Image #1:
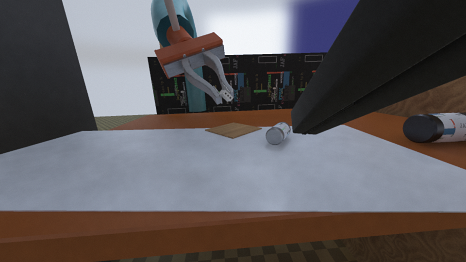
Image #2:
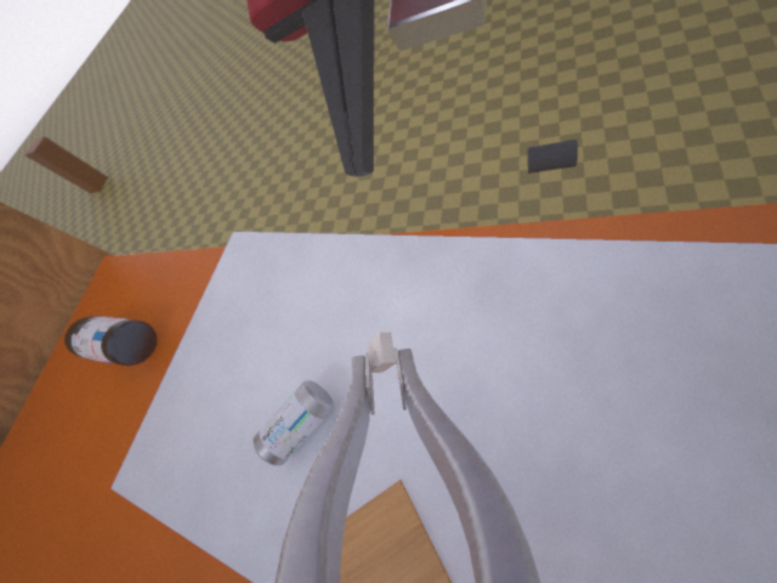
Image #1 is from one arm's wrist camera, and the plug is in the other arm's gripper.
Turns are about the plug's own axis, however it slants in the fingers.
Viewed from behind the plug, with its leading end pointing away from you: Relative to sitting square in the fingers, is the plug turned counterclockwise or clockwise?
Clockwise
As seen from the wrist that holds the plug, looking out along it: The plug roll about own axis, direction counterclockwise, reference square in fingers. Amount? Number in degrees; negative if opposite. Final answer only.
-27
